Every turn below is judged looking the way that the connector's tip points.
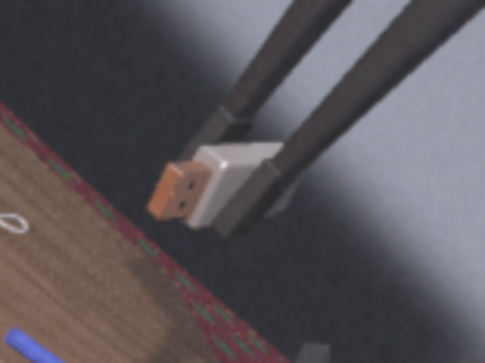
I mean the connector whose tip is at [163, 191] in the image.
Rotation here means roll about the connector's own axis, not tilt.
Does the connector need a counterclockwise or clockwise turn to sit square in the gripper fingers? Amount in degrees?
13 degrees counterclockwise
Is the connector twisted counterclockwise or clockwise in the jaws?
Clockwise
